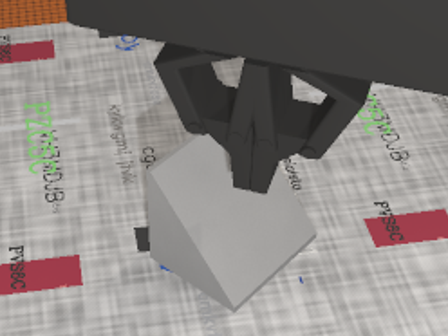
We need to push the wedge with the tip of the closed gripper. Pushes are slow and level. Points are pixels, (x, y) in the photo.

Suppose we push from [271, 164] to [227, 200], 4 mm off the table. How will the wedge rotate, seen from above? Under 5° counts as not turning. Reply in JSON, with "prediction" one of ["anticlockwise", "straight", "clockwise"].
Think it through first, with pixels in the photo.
In the photo, it goes mostly left.
The center of mass is at [222, 210]. Projected to the push's height, it's at [221, 232].
The push's line passes above the center of mass.
Pushing left, above the center of mass, turns it counterclockwise.
Answer: {"prediction": "anticlockwise"}
